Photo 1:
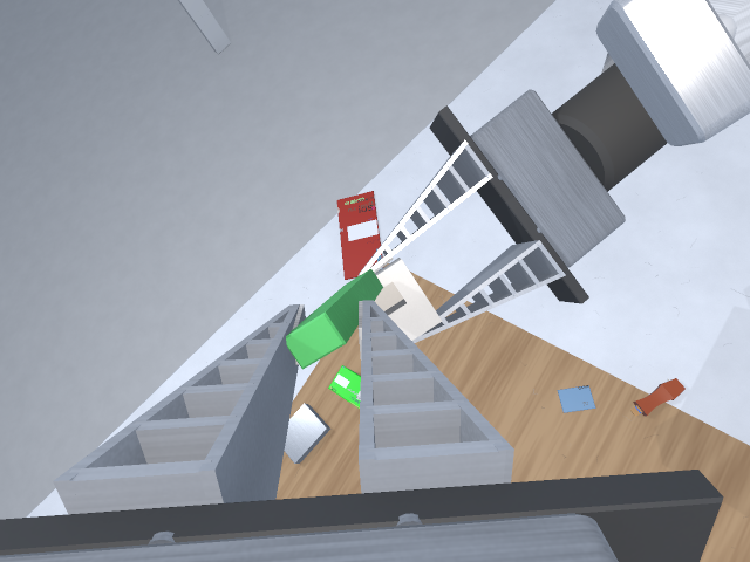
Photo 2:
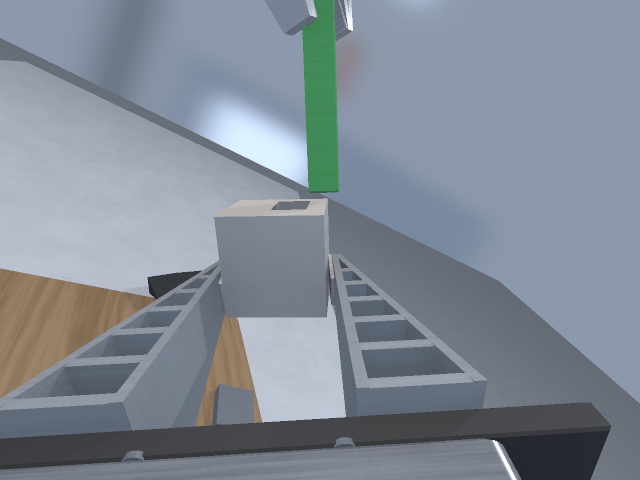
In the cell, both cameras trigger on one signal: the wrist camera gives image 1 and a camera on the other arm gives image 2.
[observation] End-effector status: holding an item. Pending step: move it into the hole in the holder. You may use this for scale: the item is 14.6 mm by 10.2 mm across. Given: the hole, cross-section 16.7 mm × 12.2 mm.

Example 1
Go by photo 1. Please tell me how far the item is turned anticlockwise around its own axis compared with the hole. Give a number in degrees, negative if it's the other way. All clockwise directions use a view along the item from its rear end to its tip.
-1
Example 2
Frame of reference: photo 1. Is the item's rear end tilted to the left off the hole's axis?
Yes
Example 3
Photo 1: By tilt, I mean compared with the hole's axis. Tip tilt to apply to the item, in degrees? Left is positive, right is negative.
+7°
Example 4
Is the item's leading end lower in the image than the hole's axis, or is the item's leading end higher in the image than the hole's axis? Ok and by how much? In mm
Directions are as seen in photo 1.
Higher, 8.1 mm
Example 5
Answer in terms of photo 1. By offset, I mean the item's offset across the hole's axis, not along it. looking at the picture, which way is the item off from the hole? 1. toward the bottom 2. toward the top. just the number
2
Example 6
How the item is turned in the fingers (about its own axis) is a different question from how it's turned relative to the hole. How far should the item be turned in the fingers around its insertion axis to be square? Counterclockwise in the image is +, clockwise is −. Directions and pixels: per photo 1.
-30°
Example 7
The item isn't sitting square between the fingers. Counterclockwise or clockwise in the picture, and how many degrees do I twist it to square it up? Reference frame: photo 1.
Clockwise, 30°
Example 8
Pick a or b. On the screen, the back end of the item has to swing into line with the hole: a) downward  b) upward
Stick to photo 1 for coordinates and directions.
b
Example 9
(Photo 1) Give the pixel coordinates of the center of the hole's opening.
x=384, y=302
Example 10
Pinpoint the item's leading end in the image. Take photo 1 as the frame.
x=364, y=285
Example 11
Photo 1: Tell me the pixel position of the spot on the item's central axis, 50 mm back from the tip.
x=340, y=311
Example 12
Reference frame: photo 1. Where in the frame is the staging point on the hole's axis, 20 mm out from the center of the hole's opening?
x=385, y=308
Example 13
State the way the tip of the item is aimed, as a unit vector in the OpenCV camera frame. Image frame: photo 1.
[0.12, -0.19, 0.97]
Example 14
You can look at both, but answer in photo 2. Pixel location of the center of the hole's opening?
x=291, y=205
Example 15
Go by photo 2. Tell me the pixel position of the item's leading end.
x=324, y=192
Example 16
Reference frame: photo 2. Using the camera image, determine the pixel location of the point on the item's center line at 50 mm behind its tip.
x=320, y=46
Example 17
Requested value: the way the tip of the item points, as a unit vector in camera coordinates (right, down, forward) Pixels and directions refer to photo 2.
[0.03, 0.99, 0.15]
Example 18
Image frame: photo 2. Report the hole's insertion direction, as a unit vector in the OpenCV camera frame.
[0.02, 0.96, 0.30]
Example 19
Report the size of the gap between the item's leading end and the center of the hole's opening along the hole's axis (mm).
3.8 mm
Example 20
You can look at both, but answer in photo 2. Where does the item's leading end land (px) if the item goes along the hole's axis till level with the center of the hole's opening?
x=325, y=202
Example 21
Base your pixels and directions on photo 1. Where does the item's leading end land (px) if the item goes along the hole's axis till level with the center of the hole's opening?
x=364, y=285
